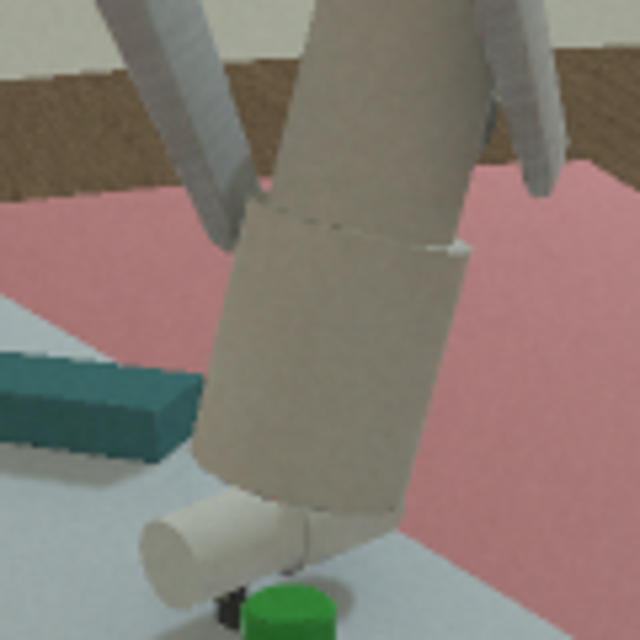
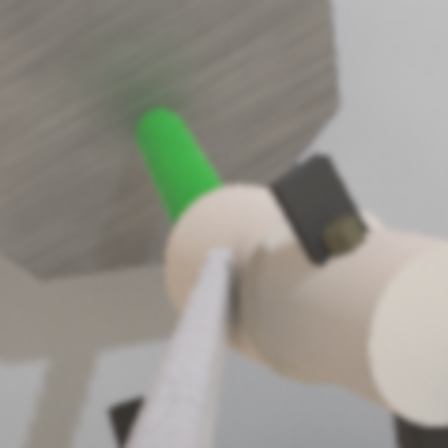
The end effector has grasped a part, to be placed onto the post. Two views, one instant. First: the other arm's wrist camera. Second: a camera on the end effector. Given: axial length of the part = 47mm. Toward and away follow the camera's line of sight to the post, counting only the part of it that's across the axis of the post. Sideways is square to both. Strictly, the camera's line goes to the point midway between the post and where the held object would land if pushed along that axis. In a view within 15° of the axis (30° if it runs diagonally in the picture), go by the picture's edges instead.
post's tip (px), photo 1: [288, 602]
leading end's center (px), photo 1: [296, 475]
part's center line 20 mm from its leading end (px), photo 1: [351, 259]
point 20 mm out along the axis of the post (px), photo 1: [281, 401]
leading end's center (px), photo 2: [238, 263]
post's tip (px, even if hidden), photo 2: [209, 227]
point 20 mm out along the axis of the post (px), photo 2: [238, 280]
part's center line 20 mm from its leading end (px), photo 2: [311, 289]
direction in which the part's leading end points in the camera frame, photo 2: [-0.45, 0.02, 0.89]
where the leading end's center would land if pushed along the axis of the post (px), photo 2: [219, 229]
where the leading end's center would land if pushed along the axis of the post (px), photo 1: [300, 606]
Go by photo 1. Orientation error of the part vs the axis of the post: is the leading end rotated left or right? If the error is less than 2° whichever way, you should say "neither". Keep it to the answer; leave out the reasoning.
left
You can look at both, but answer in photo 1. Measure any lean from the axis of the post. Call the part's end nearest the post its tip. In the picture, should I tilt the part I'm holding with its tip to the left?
No
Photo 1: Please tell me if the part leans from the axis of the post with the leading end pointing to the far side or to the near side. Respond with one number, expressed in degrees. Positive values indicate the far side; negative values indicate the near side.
-7
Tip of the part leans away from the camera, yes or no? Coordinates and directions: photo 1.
No
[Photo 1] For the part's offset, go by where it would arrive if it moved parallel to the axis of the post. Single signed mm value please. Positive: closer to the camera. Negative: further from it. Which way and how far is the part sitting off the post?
0.8
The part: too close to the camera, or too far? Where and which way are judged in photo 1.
Too close
